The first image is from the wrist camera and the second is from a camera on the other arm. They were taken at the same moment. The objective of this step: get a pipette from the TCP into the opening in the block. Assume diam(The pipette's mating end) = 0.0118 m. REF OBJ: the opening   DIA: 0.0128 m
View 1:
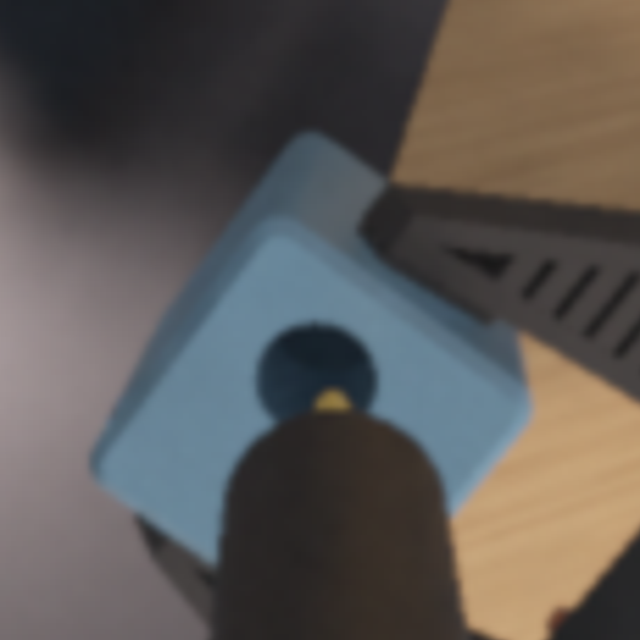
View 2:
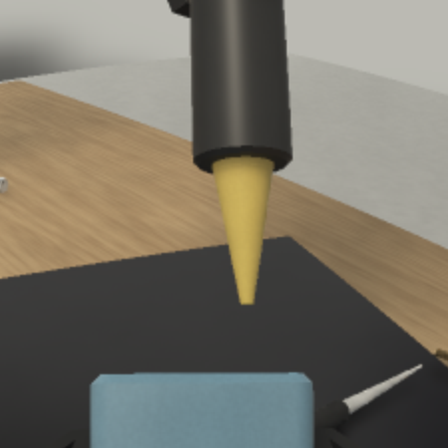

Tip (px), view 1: (332, 403)
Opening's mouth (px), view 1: (316, 381)
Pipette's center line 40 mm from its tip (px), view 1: (336, 575)
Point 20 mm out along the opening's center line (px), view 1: (305, 438)
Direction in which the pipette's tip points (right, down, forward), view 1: [-0.02, -0.35, 0.94]
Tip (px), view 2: (247, 304)
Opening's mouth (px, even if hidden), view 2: (233, 380)
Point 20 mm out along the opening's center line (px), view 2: (232, 273)
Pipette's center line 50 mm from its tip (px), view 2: (238, 53)
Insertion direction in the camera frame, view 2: [0.01, 0.99, -0.11]
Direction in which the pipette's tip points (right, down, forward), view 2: [0.02, 1.00, -0.03]
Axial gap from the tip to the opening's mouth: 14 mm
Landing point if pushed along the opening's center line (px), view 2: (248, 379)
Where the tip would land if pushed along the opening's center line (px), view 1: (338, 366)
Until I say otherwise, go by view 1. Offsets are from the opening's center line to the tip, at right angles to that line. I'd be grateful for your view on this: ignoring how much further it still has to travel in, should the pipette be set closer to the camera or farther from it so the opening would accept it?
farther
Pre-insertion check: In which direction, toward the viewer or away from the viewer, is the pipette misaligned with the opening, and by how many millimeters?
Toward the viewer, 2 mm
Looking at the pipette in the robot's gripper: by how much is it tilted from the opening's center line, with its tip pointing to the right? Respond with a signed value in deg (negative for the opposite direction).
-4
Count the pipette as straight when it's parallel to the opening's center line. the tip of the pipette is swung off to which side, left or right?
left
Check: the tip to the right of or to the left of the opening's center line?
Right
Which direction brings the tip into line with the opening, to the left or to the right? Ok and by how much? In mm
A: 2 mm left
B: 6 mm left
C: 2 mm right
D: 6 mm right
A
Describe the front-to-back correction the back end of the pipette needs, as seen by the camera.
Leaning toward the camera
